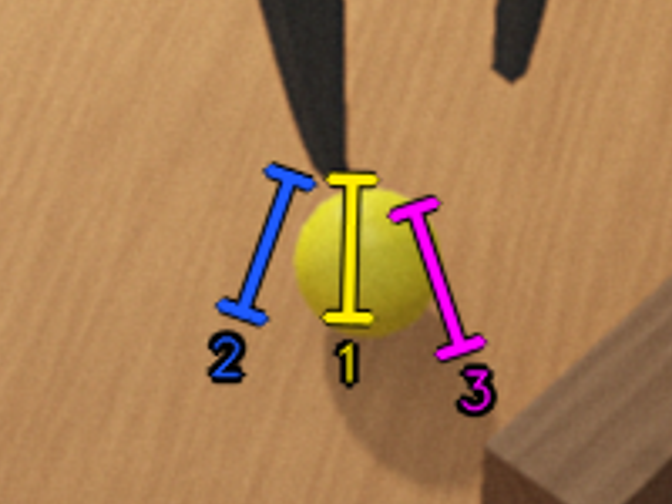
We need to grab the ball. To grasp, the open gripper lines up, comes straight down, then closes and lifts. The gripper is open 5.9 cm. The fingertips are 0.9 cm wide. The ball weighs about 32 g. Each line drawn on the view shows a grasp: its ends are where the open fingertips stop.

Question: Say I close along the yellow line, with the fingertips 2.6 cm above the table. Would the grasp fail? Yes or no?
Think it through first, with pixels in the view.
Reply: Open fingertips: (348, 318) and (352, 179)
Way in: clear.
The fingers overlap it by 2.1 cm from their tips.
Width at the pads: 4.5 cm
Once gripped, the pads press on it about 15° from head-on.
Weight: about 32 g
Center of mass: (368, 263), 0.6 cm horizontally from the middle of where it's gripped
The pads can hold that.
Answer: No
